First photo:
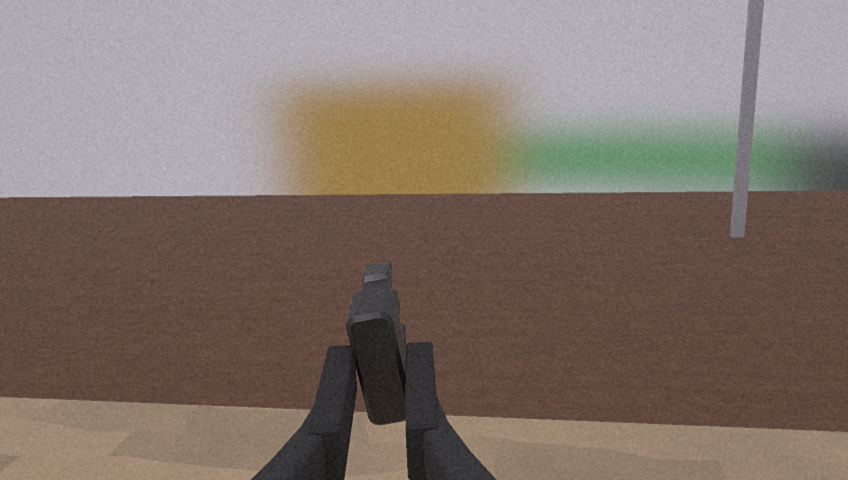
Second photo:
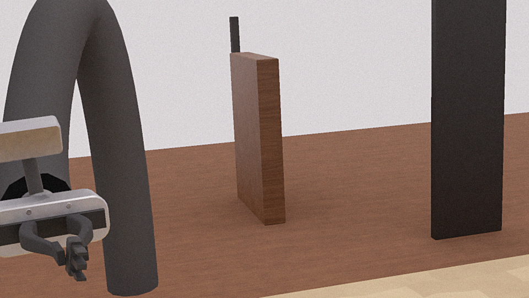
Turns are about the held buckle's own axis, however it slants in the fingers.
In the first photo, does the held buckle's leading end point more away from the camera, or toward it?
Away

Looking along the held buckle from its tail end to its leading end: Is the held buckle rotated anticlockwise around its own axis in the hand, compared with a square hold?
Yes

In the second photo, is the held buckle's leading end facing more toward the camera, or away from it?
Toward

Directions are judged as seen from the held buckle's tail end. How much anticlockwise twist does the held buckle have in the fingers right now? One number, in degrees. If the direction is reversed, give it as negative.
9

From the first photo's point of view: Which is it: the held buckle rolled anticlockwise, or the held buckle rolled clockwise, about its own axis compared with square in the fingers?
Anticlockwise

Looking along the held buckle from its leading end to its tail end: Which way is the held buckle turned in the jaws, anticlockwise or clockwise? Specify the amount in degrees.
Clockwise, 9°
